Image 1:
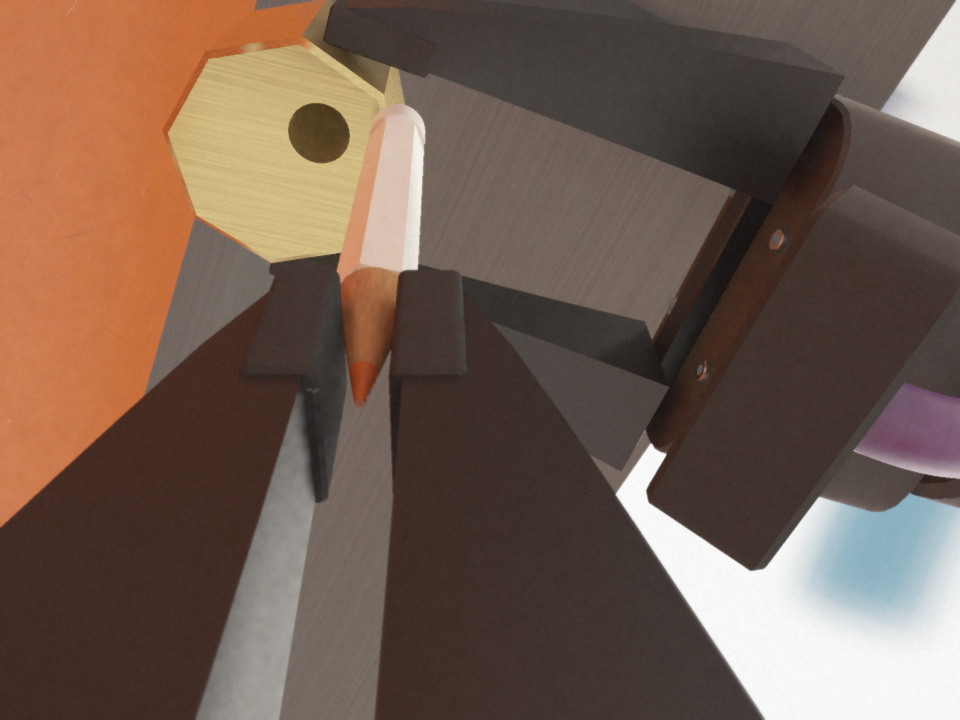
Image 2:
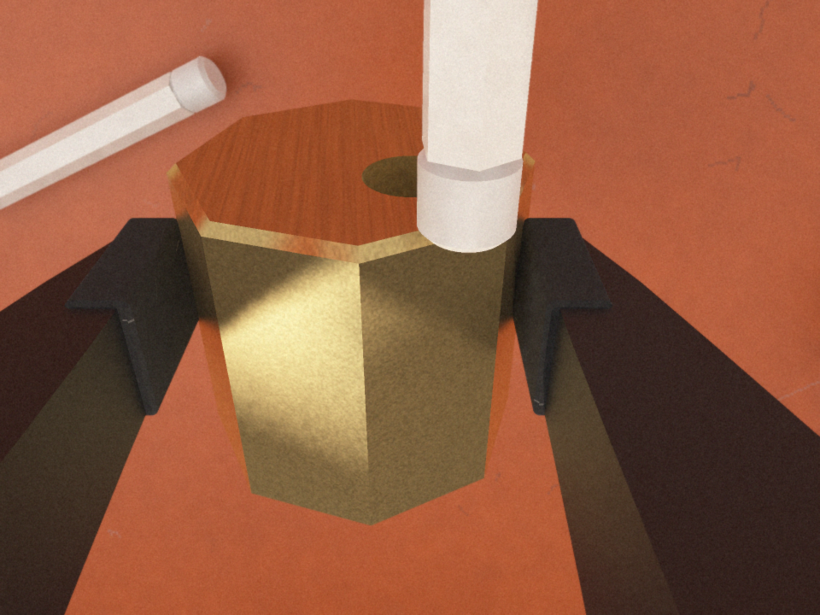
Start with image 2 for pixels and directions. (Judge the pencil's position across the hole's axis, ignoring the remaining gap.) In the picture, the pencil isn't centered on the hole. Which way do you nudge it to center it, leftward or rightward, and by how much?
Leftward, 6.3 mm
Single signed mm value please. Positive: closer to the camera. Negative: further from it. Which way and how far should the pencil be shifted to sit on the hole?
-13.9
